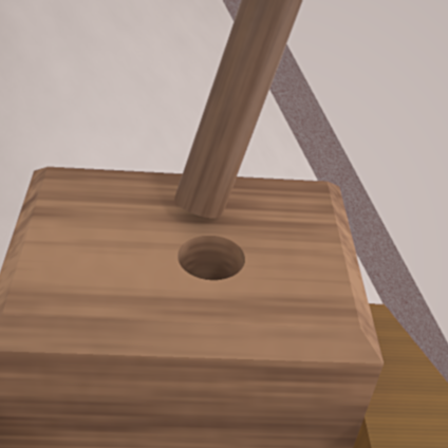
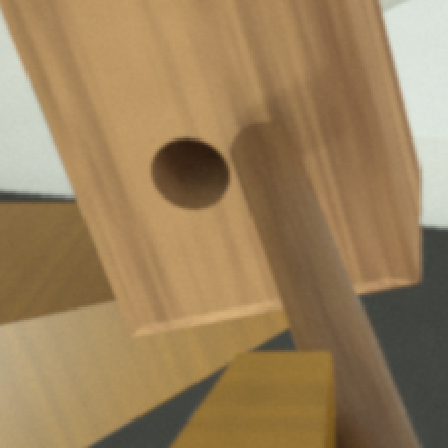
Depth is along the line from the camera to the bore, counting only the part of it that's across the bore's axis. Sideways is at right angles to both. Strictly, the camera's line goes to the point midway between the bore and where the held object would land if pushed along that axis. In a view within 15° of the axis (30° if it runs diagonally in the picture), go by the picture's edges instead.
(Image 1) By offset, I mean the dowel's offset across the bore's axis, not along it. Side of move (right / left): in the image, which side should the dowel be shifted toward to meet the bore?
Right
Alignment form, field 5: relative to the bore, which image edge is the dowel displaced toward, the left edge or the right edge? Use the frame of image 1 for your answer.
Left edge
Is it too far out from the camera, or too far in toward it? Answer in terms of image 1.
Too far out from the camera, 7.0 mm.
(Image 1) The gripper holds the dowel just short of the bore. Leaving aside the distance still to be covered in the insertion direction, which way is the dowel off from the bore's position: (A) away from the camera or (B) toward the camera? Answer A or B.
A
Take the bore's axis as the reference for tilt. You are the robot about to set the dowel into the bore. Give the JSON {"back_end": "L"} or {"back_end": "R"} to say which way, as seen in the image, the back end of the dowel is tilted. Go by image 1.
{"back_end": "R"}
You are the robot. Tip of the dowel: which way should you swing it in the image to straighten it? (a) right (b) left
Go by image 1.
a
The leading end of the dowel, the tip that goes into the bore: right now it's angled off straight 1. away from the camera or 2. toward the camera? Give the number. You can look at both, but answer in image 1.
2
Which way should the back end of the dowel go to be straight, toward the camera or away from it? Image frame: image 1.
Toward the camera, by 16°.
